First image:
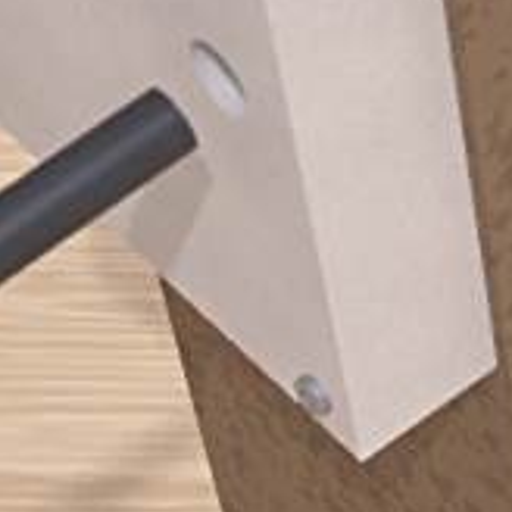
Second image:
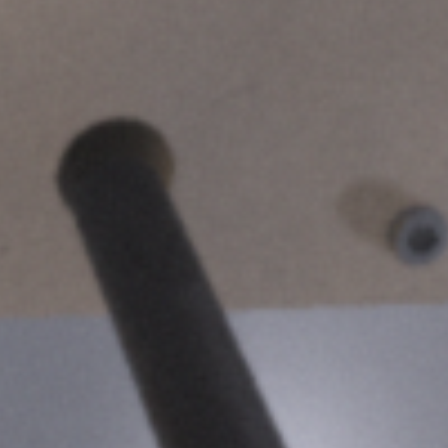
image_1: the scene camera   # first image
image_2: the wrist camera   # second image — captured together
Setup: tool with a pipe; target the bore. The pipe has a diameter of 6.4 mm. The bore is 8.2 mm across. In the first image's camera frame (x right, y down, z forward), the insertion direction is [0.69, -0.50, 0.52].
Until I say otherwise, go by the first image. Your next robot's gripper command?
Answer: Swing the pipe's rear end 3.3° up in the image and 3.3° closer to the camera, pivoting on its tip. Shift the pipe 0.7 mm up in the image. Then push it straight in.
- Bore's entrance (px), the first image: [219, 80]
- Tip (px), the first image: [174, 118]
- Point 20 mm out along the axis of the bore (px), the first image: [15, 204]
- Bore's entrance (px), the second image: [115, 173]
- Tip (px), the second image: [119, 201]
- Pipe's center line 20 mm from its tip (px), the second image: [170, 326]
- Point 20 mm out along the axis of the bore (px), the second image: [191, 290]
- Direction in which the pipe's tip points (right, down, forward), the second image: [0.00, -0.41, 0.91]
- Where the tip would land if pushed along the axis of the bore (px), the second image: [102, 175]
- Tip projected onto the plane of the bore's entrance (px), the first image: [222, 88]
